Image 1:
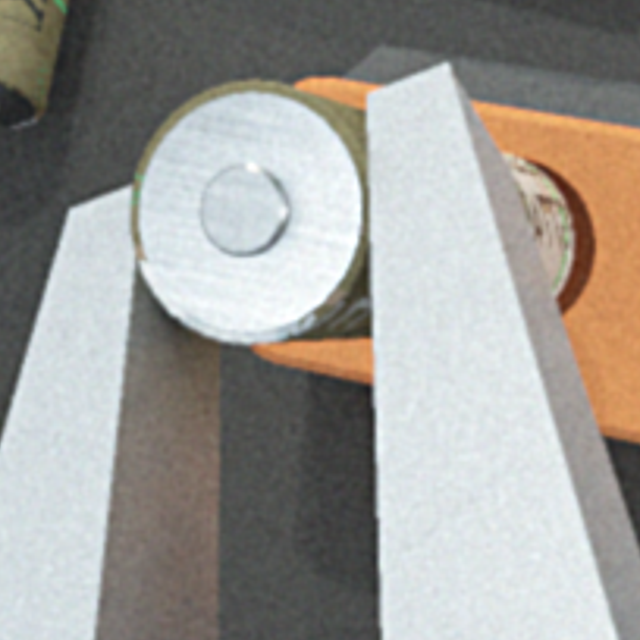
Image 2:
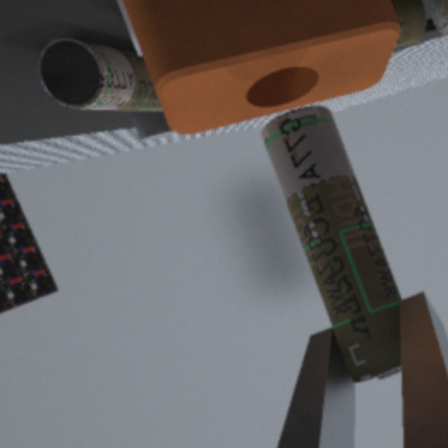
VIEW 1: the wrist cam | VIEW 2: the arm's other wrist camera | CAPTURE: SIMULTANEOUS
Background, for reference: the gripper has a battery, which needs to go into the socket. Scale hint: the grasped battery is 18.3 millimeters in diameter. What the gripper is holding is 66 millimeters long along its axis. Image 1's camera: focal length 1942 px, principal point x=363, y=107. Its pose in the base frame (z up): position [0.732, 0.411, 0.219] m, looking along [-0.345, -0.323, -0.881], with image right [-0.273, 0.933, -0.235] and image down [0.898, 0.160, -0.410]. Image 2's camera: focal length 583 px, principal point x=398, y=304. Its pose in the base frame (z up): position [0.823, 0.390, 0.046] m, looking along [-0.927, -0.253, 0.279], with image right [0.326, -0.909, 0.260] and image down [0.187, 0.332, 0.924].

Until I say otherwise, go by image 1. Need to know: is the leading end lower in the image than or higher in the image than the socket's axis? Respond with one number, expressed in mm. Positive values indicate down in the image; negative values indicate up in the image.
0
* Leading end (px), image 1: x=485, y=242
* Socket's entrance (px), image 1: x=508, y=245
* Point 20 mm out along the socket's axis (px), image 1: x=458, y=239
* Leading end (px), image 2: x=296, y=123
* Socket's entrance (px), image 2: x=282, y=87
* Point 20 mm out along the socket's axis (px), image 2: x=310, y=162
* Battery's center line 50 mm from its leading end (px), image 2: x=367, y=312
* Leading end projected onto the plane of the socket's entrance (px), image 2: x=283, y=88
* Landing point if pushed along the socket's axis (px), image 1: x=507, y=245

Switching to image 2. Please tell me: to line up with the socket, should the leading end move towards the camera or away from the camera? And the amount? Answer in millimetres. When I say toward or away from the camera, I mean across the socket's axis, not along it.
0 mm
